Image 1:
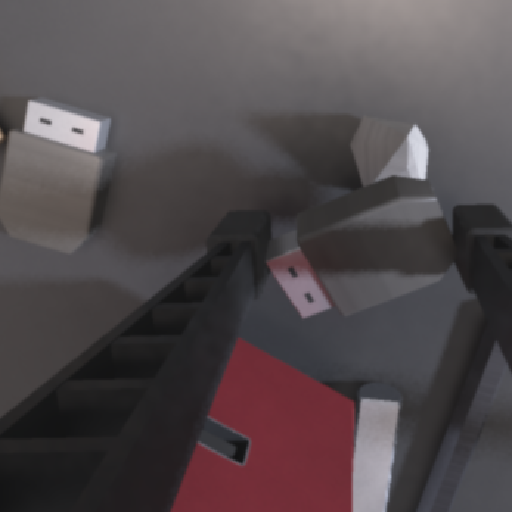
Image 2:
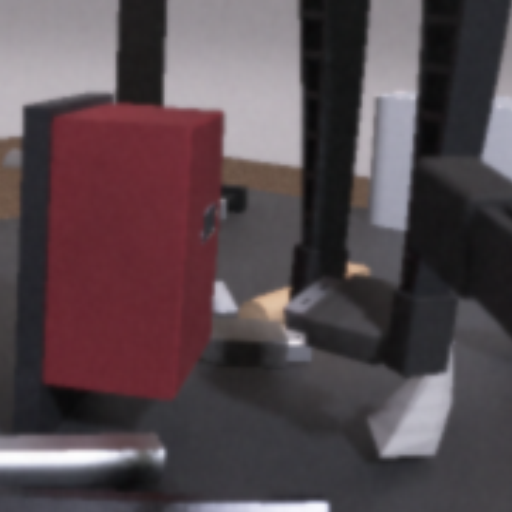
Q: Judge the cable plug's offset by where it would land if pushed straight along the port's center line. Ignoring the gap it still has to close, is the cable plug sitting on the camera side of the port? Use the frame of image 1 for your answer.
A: No
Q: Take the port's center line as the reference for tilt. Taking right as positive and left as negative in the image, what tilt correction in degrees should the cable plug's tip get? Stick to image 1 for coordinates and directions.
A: 35°
